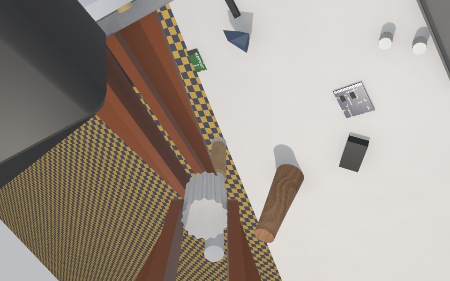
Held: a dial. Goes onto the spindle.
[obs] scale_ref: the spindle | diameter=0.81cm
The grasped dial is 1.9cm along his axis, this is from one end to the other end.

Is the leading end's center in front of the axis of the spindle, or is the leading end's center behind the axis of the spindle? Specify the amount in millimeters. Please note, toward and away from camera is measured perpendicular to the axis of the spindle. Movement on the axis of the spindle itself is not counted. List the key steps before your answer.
Leading end at [205, 190], spindle at [214, 253]
Gap along the axis ≈ 6.7 mm
Pushed straight on, it lands at [206, 181]
Its miss has a component of 71.9 px toward the viewer
Scale that way ≈ 2.2 px/mm
Offset = 71.9 / 2.2 = 32.7 mm
Final answer: 32.7 mm in front

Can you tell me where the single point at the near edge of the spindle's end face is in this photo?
[214, 245]

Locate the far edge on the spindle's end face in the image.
[213, 261]

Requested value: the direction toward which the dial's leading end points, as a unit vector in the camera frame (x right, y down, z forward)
[-0.04, -0.33, 0.94]

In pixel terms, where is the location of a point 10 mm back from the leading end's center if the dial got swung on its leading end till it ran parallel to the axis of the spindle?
[204, 205]

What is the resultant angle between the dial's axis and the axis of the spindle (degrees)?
3
